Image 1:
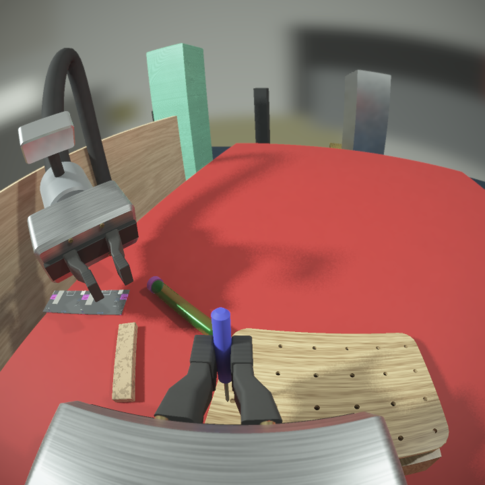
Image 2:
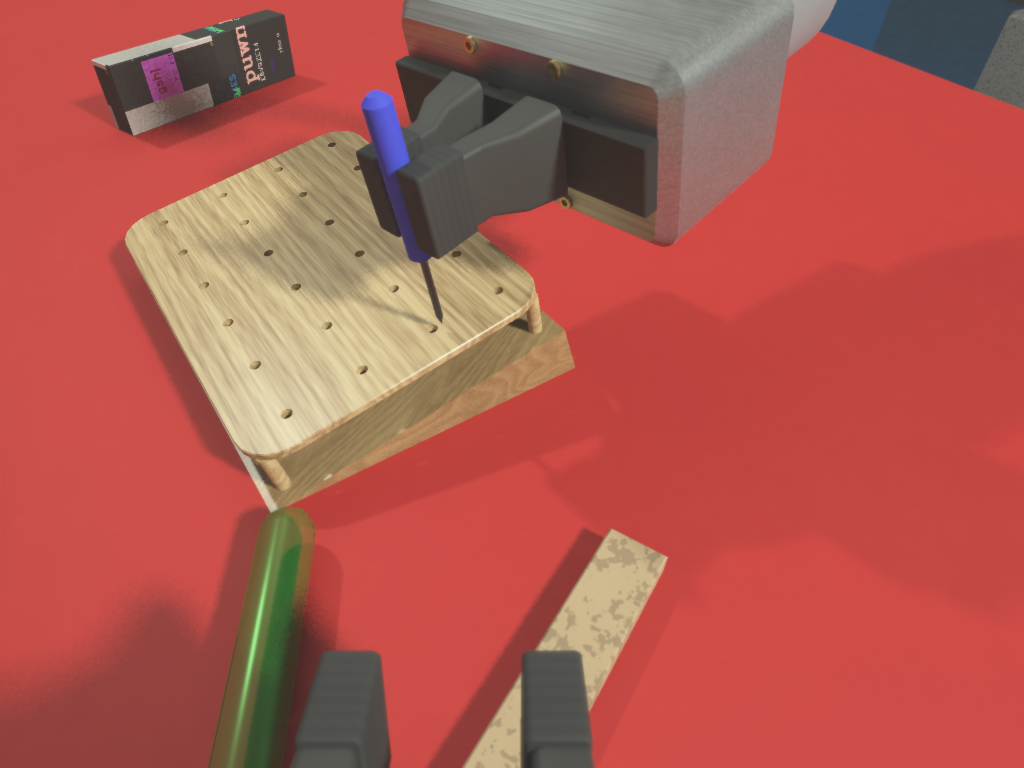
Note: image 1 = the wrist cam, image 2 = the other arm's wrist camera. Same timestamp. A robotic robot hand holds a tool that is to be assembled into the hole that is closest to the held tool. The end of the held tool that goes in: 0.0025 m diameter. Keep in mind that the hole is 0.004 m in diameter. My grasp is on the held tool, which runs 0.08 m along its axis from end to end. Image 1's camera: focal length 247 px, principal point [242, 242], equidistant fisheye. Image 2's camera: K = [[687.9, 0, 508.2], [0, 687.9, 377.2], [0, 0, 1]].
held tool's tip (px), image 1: [227, 401]
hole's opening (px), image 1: [232, 400]
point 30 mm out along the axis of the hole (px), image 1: [230, 376]
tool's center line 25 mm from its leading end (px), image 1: [225, 381]
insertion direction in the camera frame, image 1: [0.02, 0.91, 0.41]
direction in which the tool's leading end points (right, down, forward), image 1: [0.00, 0.91, 0.42]
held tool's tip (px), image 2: [441, 323]
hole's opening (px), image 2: [432, 328]
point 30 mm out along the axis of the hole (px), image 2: [411, 260]
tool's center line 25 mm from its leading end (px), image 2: [424, 265]
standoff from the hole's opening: 2.6 mm
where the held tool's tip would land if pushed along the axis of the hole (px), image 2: [443, 328]
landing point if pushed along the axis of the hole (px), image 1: [228, 403]

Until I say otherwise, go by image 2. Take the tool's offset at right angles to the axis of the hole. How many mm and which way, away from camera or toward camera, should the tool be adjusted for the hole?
1.4 mm away from the camera.

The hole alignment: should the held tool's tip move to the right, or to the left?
left

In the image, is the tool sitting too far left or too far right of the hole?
Right

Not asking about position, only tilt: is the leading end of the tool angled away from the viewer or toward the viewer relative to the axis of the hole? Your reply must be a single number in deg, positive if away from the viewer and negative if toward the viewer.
-1.2
